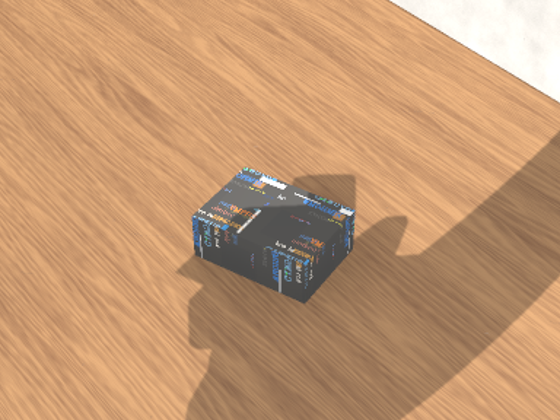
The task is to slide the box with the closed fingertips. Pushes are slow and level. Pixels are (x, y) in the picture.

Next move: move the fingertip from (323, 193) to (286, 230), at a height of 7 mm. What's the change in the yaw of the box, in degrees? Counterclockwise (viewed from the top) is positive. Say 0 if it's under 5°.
0
